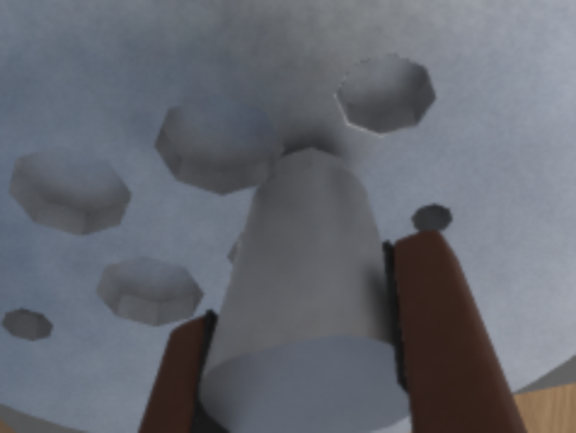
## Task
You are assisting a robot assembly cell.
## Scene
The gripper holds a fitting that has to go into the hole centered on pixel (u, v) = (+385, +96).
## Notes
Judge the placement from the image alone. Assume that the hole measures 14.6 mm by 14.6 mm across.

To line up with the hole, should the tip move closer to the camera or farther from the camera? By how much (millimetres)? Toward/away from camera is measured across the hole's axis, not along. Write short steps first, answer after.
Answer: Tip at (310, 180), hole at (385, 96)
Gap along the axis ≈ 1.1 mm
Pushed straight in, it lands at (310, 175)
Its miss has a component of 73.5 px farther from the camera
Scale that way ≈ 4.7 px/mm
Offset = 73.5 / 4.7 = 15.6 mm
=> 15.6 mm closer
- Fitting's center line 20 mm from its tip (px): (310, 267)
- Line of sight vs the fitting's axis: 41°
